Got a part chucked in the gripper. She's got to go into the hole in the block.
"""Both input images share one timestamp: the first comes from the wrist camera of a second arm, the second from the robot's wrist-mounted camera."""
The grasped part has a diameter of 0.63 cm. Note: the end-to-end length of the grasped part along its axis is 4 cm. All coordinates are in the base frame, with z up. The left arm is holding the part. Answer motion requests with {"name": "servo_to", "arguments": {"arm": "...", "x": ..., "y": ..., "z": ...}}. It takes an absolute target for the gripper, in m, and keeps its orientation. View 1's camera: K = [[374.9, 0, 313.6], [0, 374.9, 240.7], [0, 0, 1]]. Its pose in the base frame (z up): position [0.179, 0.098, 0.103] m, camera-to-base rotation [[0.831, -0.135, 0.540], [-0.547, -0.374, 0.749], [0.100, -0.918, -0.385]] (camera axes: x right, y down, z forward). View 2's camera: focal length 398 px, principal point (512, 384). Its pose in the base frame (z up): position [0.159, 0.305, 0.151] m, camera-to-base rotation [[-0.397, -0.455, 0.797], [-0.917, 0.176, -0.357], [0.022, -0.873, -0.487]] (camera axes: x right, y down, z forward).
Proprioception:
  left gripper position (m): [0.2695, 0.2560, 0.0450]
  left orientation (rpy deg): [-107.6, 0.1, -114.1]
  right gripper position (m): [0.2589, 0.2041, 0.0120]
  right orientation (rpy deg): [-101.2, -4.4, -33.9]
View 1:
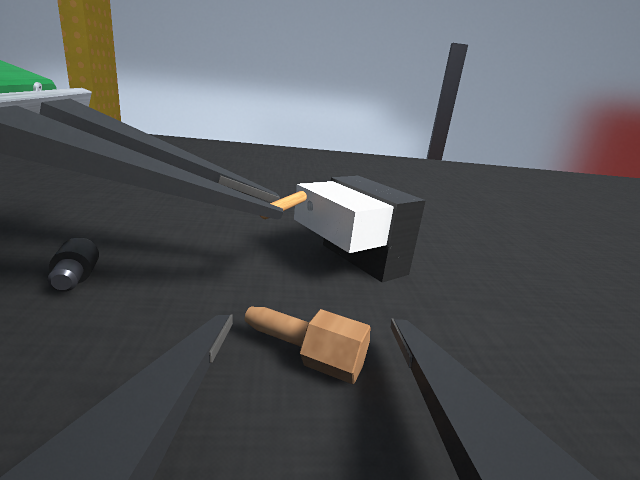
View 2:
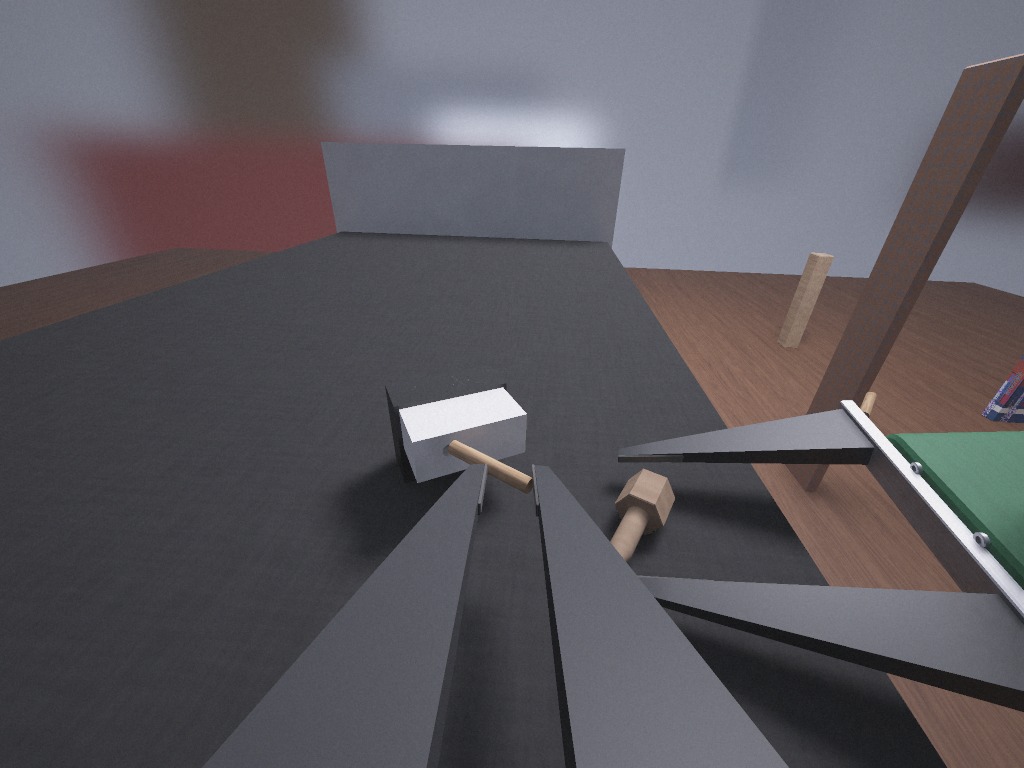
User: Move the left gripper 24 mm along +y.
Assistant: {"name": "servo_to", "arguments": {"arm": "left", "x": 0.2695, "y": 0.2800, "z": 0.0450}}
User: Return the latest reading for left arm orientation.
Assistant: [-107.6, 0.1, -114.1]
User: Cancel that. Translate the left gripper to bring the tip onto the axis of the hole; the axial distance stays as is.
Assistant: {"name": "servo_to", "arguments": {"arm": "left", "x": 0.2695, "y": 0.2559, "z": 0.0385}}
